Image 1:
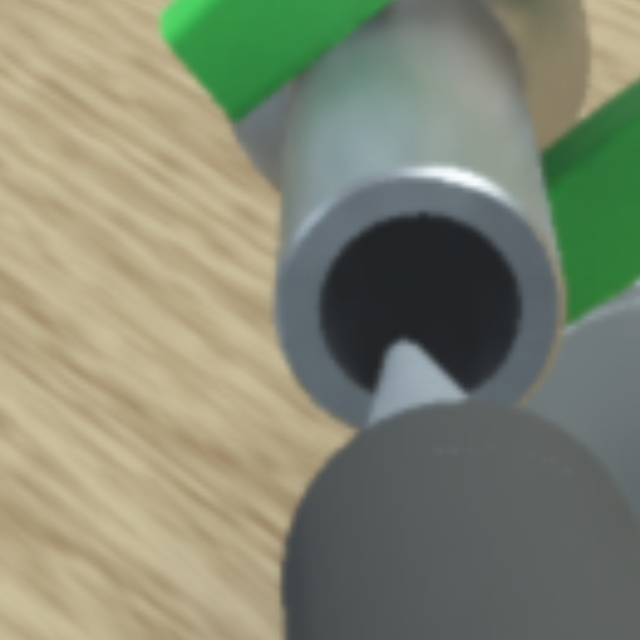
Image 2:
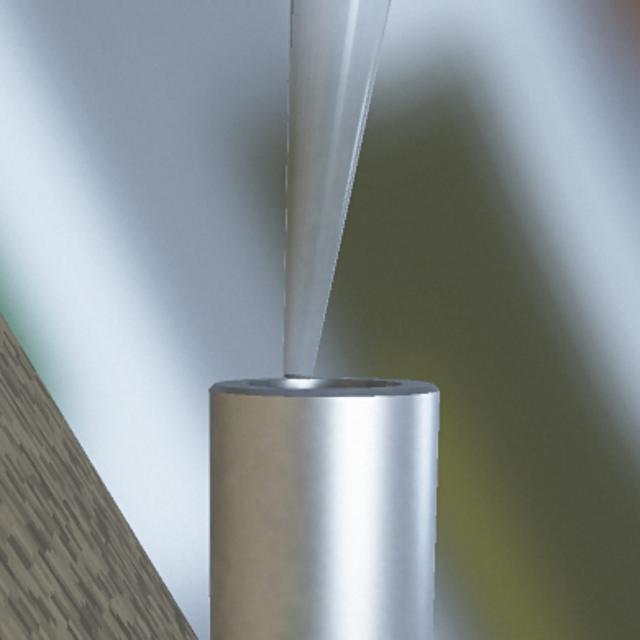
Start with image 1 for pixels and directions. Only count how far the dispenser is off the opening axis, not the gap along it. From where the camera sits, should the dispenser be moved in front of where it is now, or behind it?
in front
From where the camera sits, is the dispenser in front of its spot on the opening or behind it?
behind
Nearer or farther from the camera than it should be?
farther
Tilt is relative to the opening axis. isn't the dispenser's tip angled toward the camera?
no
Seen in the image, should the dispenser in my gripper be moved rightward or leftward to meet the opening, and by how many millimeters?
Rightward, 1 mm
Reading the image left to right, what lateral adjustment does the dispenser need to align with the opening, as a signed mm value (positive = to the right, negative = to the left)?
+1 mm
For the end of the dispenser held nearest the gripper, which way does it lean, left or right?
right
